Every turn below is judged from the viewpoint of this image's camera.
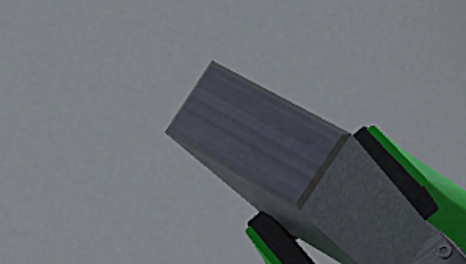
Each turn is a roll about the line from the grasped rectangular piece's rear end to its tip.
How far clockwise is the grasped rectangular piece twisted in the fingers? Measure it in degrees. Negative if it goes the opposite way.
-17
